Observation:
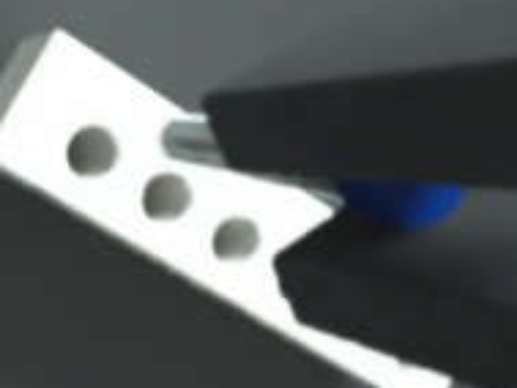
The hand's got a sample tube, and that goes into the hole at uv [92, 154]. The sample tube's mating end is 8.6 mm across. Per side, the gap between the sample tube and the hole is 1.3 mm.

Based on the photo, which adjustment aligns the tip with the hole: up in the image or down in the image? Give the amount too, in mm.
6 mm down
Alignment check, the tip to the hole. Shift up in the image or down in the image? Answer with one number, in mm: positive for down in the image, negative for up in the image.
6
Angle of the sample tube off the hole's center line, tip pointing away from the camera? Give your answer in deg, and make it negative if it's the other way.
3
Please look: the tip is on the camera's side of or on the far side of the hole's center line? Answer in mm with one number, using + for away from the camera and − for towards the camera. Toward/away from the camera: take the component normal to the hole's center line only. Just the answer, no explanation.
9
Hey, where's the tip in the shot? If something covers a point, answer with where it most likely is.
x=175, y=137
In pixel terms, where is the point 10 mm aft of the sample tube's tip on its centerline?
x=199, y=141
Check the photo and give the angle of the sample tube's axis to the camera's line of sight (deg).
24
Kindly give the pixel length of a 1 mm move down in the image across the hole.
5.0
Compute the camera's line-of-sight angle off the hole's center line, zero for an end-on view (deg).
21
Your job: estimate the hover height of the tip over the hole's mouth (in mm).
16
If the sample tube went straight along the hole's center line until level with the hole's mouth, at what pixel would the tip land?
x=139, y=132
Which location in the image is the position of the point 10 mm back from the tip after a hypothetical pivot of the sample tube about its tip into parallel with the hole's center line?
x=202, y=141
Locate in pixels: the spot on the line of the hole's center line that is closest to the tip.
x=123, y=162
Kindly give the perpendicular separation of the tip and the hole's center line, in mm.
11
